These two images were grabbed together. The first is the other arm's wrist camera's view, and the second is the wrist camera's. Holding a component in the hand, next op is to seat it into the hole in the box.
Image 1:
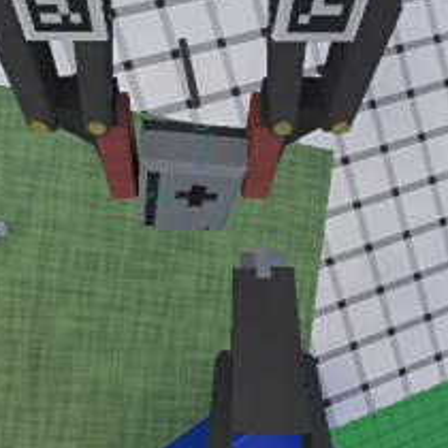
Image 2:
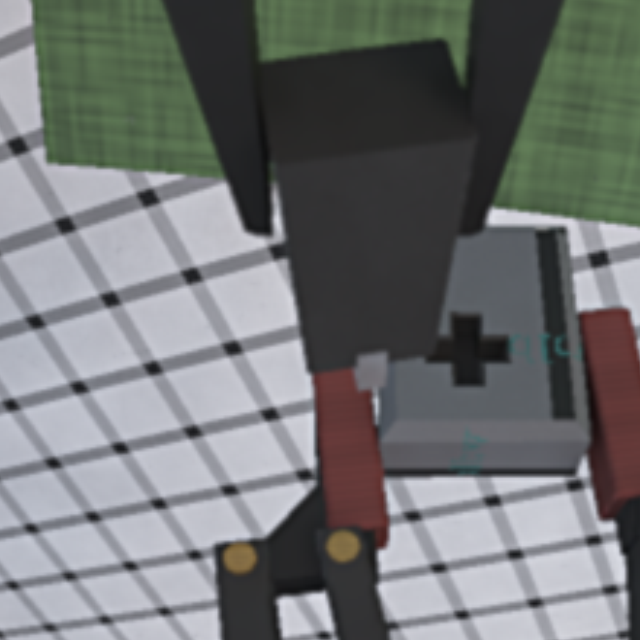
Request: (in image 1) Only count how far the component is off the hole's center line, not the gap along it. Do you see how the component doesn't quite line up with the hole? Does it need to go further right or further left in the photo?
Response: It needs to go further left.
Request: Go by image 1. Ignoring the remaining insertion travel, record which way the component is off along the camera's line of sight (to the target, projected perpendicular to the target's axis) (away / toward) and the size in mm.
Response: Toward, 11 mm
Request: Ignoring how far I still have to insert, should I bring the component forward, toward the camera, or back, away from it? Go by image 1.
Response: I should bring it back.
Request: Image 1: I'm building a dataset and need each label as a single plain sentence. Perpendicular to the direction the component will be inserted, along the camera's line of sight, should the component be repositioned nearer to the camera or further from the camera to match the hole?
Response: It should be repositioned further from the camera.
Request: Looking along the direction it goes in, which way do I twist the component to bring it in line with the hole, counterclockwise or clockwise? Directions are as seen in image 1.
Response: Twist it 10.2° clockwise.
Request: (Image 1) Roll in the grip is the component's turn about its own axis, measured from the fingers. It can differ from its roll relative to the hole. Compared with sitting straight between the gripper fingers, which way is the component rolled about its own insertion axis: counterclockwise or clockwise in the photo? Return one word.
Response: counterclockwise
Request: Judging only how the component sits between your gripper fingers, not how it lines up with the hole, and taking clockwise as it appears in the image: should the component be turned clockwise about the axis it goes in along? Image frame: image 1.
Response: Yes
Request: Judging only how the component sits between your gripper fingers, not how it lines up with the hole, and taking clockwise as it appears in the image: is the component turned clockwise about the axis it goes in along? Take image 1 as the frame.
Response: No
